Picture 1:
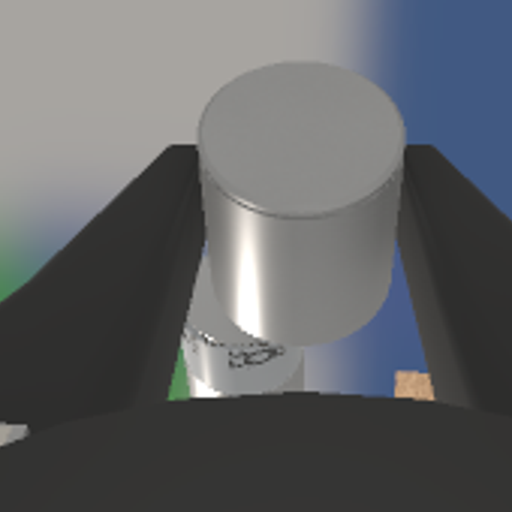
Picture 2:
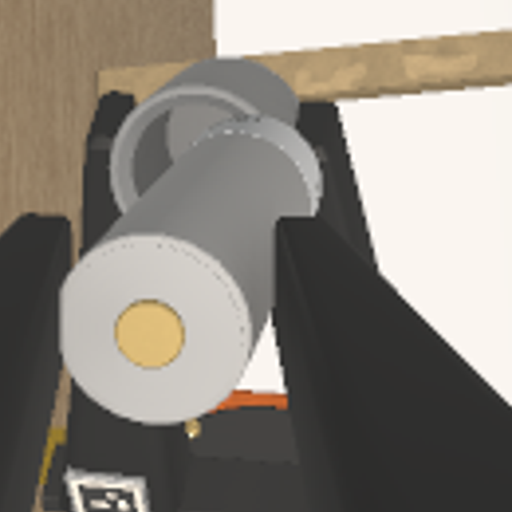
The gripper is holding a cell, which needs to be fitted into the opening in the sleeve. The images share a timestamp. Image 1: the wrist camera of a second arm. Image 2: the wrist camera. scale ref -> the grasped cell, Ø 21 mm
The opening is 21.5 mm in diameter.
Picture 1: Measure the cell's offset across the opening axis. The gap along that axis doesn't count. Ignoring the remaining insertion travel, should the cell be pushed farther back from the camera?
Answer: No.
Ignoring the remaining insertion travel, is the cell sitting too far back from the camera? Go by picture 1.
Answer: Yes.
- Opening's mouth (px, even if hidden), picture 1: (301, 271)
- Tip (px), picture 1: (239, 295)
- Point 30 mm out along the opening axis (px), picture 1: (301, 370)
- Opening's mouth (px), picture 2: (196, 173)
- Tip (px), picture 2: (252, 182)
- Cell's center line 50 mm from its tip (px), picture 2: (188, 277)
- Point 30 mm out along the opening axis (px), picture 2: (155, 222)
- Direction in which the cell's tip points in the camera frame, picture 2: [0.19, -0.15, 0.97]
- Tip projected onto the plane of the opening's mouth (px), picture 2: (259, 170)
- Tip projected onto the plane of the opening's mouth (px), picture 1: (237, 266)
